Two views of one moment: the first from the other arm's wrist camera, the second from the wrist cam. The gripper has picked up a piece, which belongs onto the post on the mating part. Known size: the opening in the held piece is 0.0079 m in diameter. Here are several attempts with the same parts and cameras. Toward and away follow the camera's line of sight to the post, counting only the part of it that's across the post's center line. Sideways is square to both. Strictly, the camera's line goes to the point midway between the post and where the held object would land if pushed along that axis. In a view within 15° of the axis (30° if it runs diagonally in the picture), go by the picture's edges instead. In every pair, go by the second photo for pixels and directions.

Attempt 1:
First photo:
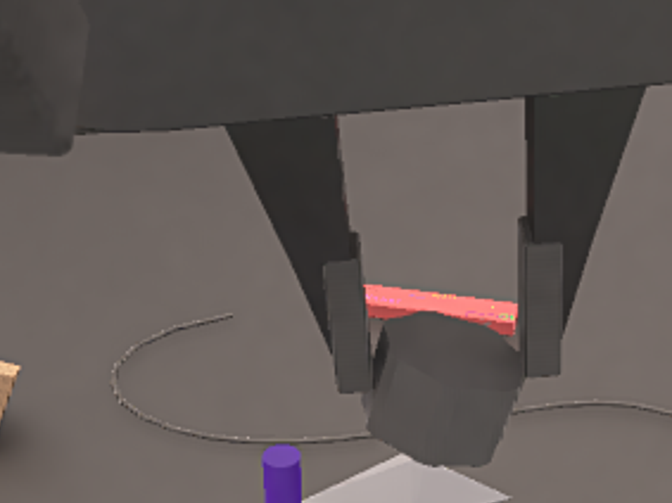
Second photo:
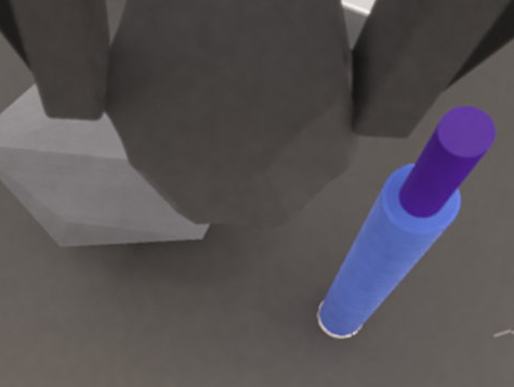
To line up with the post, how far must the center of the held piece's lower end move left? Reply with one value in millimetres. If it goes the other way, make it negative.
-27.5

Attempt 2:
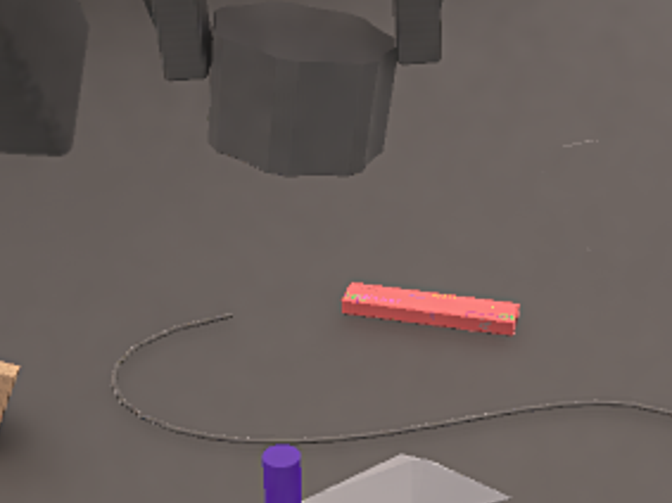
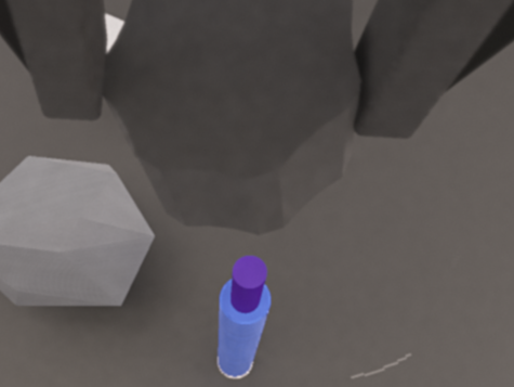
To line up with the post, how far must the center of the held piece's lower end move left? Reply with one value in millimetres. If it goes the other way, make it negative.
-4.2
